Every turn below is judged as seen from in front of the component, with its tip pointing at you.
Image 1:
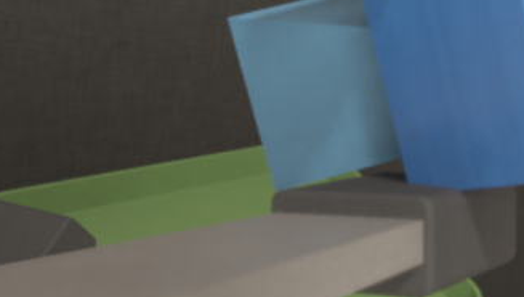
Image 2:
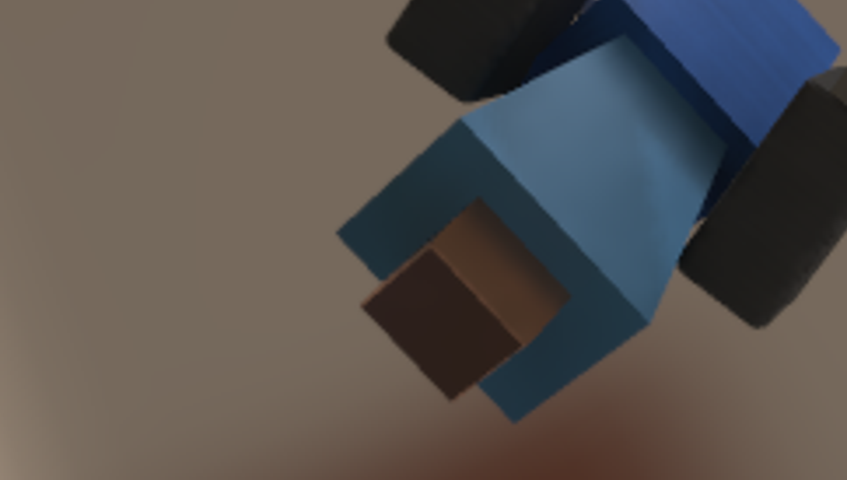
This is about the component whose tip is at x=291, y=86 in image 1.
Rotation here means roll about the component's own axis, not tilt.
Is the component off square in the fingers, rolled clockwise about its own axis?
yes
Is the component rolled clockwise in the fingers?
yes
